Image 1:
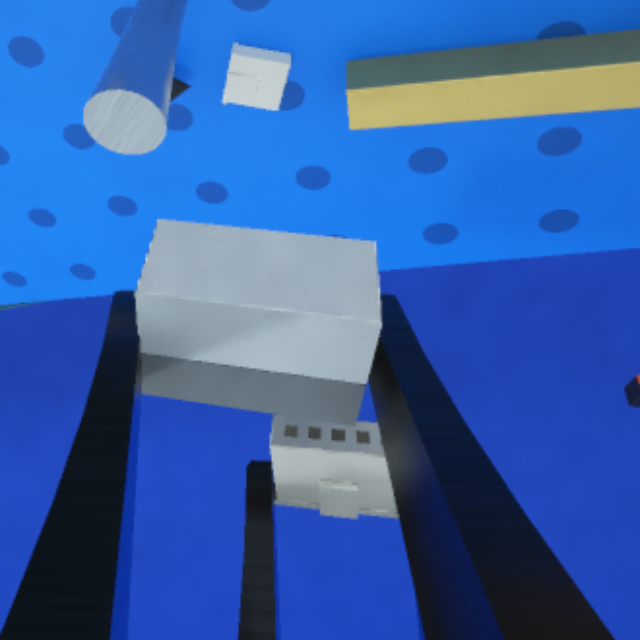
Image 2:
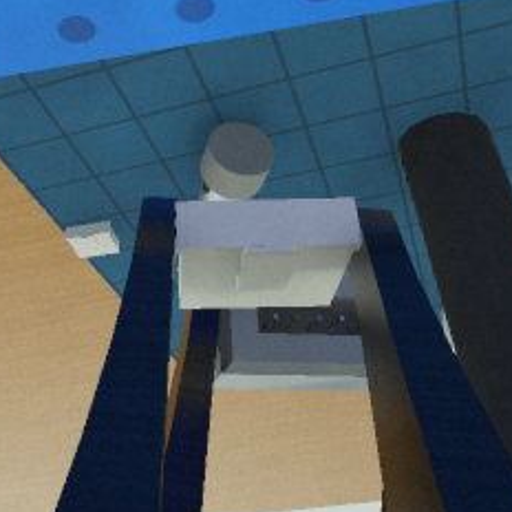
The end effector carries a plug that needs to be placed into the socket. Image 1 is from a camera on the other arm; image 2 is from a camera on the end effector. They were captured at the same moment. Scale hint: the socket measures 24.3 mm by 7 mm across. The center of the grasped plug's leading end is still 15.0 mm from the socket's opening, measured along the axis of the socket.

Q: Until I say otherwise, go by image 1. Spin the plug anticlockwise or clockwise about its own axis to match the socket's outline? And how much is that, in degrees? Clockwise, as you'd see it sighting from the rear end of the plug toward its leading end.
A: 0 deg

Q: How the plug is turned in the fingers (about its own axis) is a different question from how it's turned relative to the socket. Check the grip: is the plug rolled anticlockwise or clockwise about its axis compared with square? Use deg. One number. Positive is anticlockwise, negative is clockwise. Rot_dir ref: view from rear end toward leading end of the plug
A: 5

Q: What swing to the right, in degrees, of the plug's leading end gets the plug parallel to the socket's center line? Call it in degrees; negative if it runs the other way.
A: 7

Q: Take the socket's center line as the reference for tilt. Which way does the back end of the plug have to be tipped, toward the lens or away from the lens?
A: Toward the lens

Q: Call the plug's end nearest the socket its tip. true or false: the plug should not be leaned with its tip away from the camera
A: false

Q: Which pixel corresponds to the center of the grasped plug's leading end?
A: (338, 435)

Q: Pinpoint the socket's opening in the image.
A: (250, 368)

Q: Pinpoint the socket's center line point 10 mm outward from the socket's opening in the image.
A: (247, 403)

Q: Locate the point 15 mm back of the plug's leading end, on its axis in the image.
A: (338, 474)

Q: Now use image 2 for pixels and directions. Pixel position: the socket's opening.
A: (322, 315)

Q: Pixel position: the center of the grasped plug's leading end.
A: (252, 288)

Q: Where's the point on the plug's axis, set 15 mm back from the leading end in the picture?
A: (261, 248)

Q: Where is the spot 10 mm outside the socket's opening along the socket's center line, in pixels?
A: (340, 299)

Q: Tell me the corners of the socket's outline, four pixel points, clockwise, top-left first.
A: (255, 294), (383, 298), (390, 336), (258, 333)

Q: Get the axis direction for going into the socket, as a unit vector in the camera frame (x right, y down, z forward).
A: [-0.10, 0.52, 0.85]

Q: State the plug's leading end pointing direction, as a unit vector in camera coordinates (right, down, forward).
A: [0.03, 0.60, 0.80]

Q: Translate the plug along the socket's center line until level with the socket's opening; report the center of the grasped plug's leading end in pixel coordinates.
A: (233, 314)

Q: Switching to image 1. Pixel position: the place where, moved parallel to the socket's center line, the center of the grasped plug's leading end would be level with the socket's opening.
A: (351, 383)

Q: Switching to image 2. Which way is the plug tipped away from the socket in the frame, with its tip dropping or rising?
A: dropping

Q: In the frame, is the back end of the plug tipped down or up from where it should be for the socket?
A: up
